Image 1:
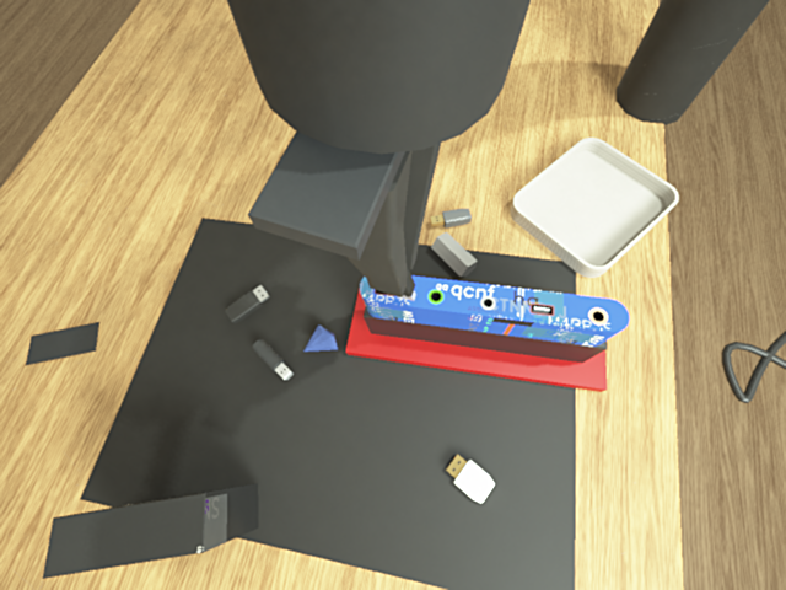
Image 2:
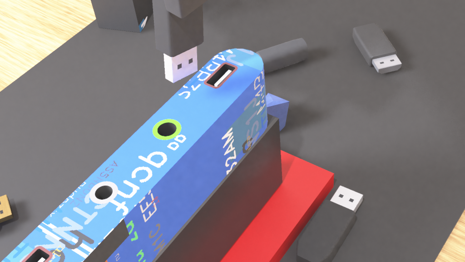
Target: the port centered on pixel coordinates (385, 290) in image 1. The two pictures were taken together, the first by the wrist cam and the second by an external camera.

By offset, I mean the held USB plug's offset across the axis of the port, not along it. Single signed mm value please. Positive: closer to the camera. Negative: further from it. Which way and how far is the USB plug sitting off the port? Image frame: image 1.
10

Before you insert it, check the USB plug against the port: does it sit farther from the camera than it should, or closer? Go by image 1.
Closer

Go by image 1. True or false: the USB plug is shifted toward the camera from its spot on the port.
True

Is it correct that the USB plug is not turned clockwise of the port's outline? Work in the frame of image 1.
No

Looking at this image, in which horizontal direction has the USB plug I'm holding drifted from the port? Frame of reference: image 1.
To the right.

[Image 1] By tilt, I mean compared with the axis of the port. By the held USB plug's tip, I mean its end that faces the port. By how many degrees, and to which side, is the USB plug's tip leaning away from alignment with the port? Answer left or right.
10 degrees, right
